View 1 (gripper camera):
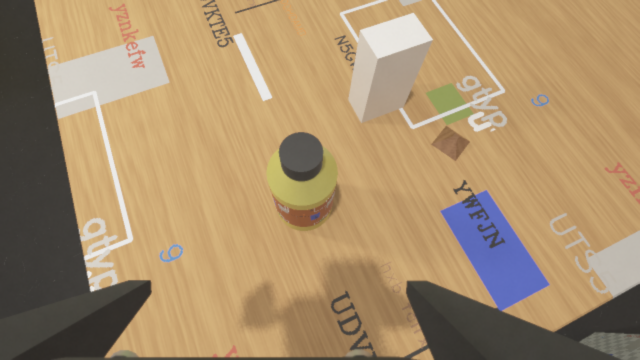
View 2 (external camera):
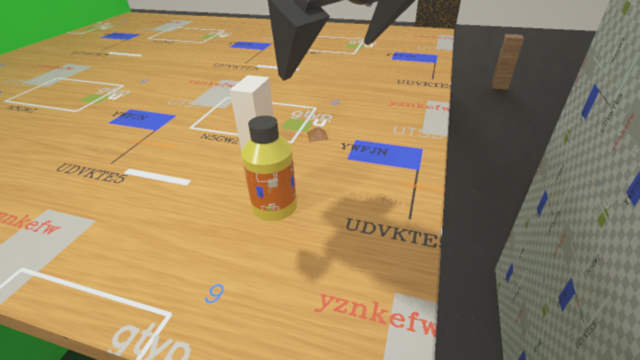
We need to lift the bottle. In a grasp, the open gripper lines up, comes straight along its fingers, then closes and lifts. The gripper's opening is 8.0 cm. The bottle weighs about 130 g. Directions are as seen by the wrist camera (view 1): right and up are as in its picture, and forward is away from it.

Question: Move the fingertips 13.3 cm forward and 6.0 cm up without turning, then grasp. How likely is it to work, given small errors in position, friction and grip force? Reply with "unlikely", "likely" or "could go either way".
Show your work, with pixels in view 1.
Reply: Open fingertips: (245, 142) and (358, 143)
Their height above the table: 8.4 cm
Way in: clear.
The fingers overlap it by 2.6 cm from their tips.
Width at the pads: 2.7 cm
Once gripped, the pads press on it head-on.
Weight: about 130 g
Center of mass: (303, 186)
The pads can hold that.
Answer: likely

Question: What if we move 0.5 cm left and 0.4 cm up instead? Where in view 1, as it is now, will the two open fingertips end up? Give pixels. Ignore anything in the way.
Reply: (135, 274) and (390, 275)

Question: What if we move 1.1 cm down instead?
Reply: (151, 322) and (406, 322)

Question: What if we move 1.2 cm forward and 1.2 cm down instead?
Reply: (168, 311) and (397, 311)
